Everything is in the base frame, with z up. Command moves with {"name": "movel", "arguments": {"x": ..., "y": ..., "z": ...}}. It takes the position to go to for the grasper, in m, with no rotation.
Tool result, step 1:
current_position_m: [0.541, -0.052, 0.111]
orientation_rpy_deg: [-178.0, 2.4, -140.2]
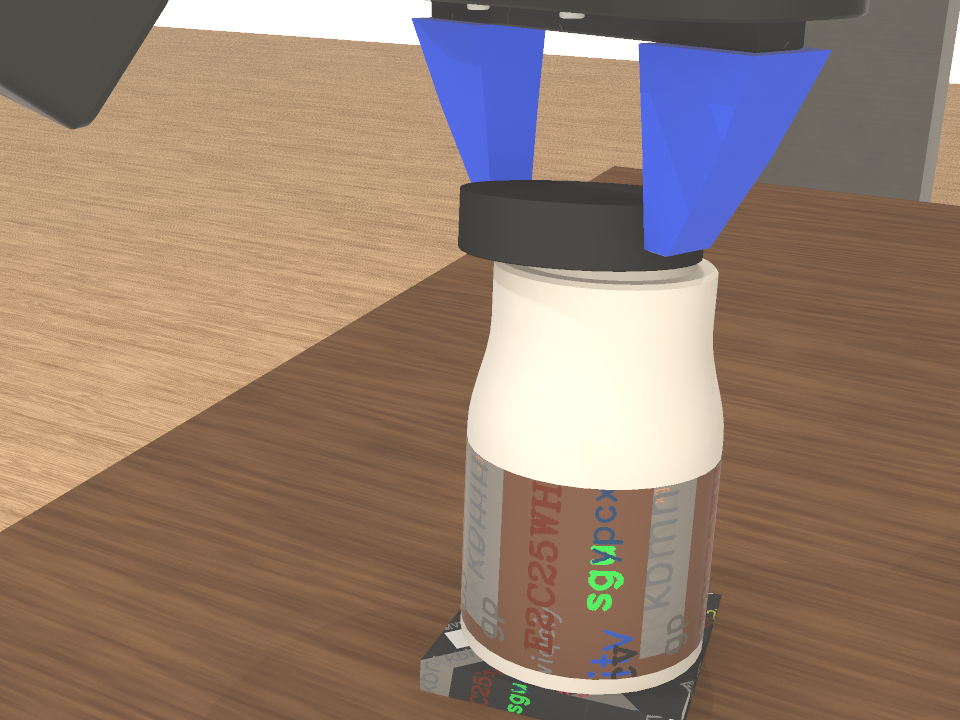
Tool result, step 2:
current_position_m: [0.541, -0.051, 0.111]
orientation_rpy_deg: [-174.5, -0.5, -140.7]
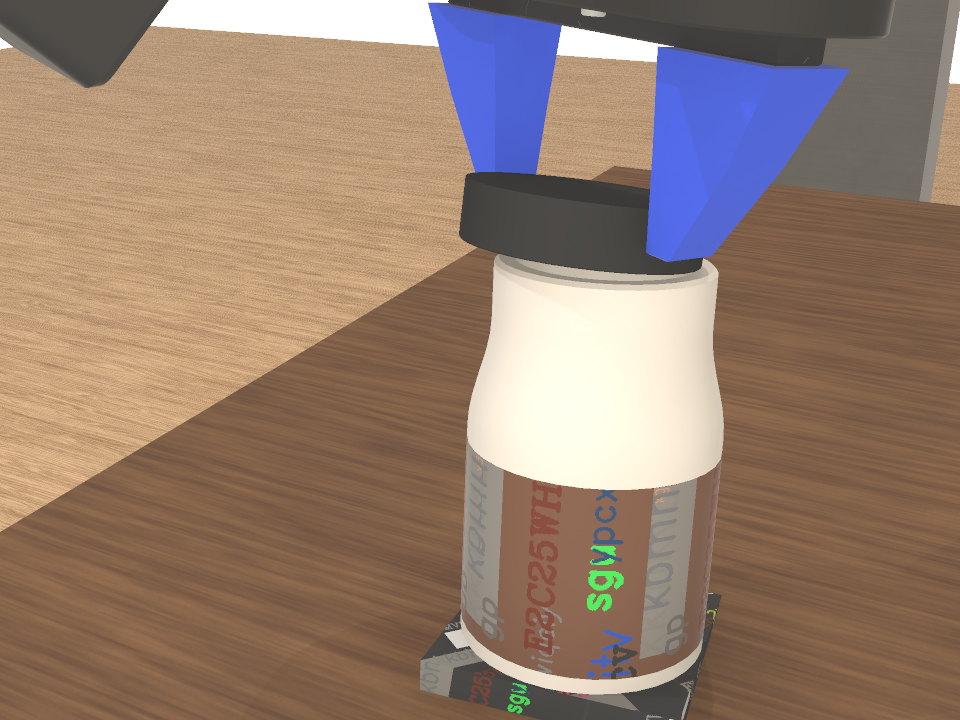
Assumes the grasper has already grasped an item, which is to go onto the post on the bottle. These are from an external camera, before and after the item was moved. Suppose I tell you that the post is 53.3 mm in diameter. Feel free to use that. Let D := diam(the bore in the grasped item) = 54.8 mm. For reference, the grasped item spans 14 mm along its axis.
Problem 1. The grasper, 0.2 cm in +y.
{"name": "movel", "arguments": {"x": 0.541, "y": -0.049, "z": 0.111}}
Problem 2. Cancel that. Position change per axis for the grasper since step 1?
[0.000, 0.001, 0.000]
